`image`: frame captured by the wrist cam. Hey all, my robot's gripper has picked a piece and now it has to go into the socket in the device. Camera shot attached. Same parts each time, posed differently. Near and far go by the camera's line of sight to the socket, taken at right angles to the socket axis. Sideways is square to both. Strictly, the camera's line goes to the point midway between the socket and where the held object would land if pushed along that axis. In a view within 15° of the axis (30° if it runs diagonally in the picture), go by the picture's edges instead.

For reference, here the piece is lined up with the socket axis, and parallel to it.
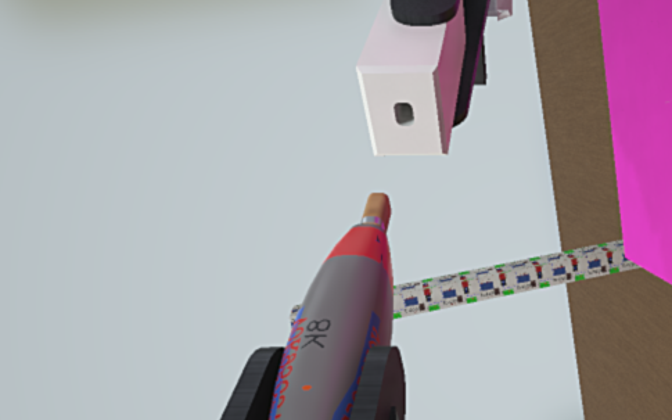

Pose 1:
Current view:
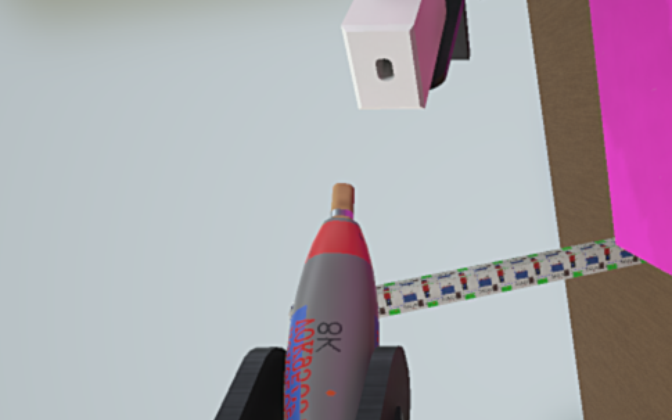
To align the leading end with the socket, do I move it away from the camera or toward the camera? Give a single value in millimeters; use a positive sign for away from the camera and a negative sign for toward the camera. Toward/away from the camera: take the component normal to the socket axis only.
+3.2
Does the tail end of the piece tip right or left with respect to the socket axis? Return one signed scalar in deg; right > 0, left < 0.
+9
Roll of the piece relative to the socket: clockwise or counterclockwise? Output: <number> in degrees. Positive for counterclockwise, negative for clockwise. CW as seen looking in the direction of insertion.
-15
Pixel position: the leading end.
[343, 194]

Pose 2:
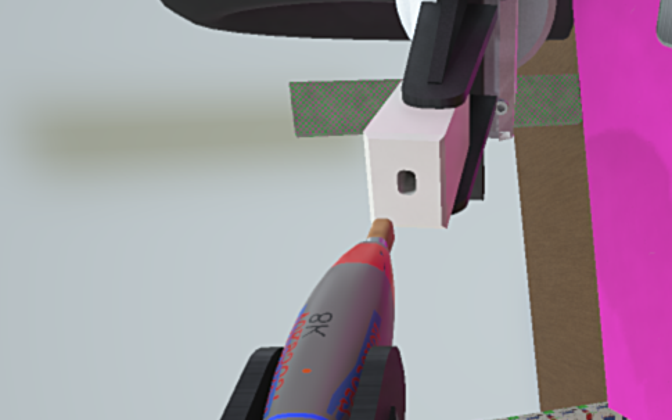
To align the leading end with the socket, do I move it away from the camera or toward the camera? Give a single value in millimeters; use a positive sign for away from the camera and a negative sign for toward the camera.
-1.3
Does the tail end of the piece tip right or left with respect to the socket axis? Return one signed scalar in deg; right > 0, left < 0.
+3
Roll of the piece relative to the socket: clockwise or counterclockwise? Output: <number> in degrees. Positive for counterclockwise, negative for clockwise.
+3
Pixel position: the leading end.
[384, 230]

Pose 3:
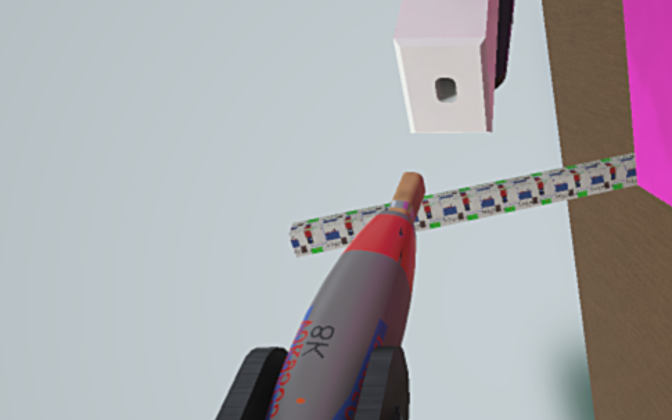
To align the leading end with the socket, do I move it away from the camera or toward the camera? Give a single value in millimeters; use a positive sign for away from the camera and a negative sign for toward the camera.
-2.9
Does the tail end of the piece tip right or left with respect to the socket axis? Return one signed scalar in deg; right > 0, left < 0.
-9
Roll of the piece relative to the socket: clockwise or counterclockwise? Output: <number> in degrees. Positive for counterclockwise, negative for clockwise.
0
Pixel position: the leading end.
[414, 183]

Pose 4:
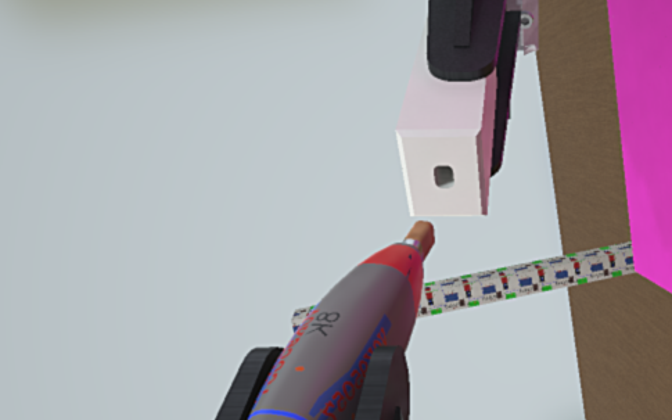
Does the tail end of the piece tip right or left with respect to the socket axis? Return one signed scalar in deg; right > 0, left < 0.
-12
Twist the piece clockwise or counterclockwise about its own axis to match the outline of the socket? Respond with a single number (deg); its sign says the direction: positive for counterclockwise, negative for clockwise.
0
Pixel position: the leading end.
[425, 232]

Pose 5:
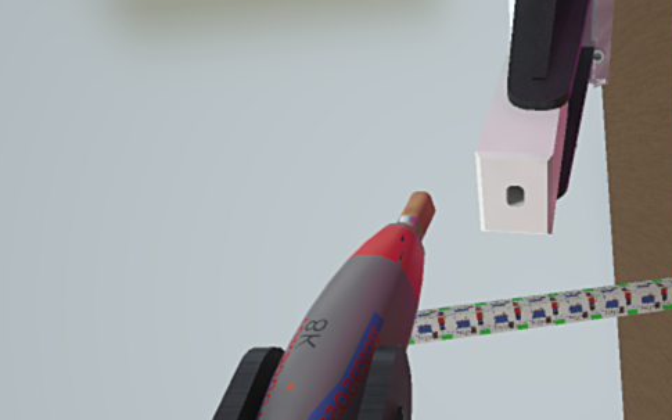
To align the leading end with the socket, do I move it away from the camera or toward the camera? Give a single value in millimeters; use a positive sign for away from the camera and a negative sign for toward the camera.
+9.7
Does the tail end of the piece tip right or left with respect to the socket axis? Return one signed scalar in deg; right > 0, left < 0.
-4
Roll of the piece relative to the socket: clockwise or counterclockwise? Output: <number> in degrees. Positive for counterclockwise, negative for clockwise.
+10
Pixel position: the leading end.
[423, 202]
